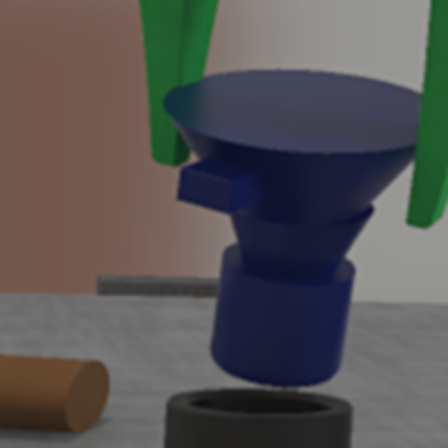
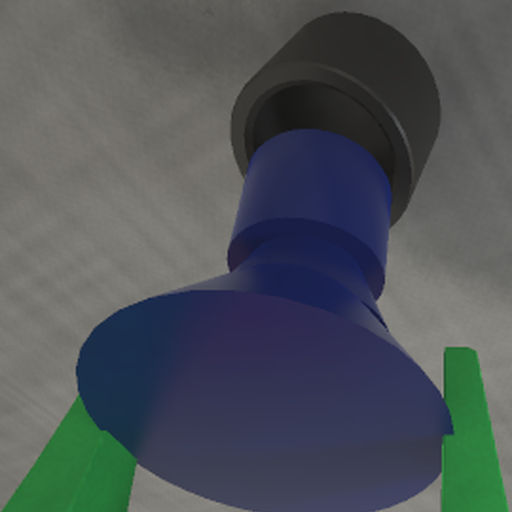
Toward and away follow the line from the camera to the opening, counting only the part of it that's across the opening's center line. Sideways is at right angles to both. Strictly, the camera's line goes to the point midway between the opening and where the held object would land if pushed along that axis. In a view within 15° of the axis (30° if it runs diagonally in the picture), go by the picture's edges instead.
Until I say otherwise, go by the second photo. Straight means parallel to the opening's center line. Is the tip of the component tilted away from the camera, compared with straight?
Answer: No

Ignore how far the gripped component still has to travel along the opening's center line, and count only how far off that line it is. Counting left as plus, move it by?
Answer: 1.8 mm

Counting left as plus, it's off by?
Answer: -1.8 mm

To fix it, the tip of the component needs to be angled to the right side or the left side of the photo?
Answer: It needs to be angled to the right side.
